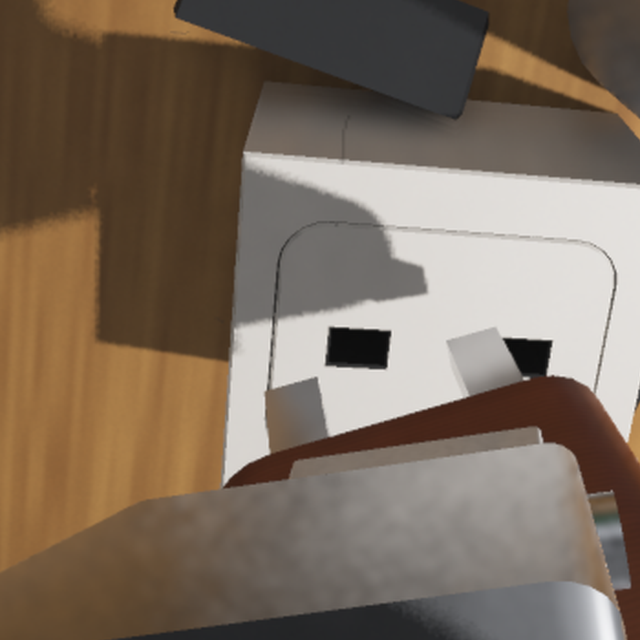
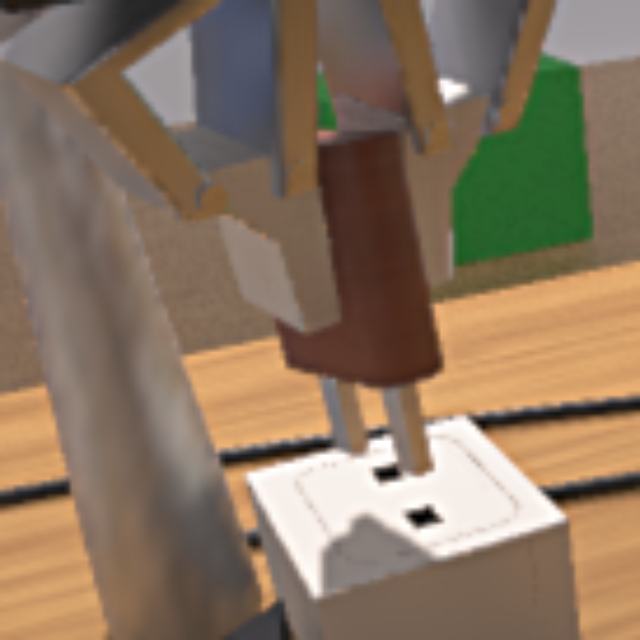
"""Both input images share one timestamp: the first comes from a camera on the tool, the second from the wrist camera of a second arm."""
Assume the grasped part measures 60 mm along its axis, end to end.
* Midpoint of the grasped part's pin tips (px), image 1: (384, 369)
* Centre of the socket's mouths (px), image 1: (439, 353)
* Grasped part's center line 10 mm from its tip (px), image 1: (399, 420)
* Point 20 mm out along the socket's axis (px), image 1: (455, 448)
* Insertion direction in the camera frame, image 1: [-0.09, -0.30, 0.95]
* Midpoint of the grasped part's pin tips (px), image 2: (384, 462)
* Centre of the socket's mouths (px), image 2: (405, 494)
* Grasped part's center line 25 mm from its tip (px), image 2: (355, 336)
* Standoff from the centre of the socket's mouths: 0.012 m
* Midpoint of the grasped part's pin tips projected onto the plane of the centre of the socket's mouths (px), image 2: (394, 518)
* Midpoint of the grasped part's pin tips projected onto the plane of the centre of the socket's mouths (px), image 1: (381, 316)

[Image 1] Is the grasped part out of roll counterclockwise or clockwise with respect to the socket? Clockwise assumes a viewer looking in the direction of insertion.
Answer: Counterclockwise

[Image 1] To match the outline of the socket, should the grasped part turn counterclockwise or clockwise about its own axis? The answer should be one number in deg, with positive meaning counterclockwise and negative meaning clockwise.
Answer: -17

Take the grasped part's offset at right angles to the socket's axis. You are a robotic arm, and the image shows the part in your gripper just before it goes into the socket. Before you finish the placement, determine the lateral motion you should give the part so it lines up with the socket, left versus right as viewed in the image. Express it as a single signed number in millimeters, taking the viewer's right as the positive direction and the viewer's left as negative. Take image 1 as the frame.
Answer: +7 mm

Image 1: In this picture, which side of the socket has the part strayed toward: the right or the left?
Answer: It has strayed toward the left.

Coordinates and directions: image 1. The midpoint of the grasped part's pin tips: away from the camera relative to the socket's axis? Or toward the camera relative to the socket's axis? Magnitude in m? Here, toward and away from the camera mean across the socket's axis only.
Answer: 0.007 m toward

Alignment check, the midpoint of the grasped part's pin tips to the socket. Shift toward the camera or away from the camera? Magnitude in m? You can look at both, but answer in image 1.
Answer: 0.007 m away

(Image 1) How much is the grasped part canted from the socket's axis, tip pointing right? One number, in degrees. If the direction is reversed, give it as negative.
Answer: -8

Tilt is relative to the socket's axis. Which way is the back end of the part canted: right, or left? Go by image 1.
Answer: It's canted right.

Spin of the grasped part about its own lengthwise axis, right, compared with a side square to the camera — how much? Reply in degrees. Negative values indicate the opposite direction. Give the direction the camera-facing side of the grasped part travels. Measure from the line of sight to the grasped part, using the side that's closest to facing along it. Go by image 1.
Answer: 3
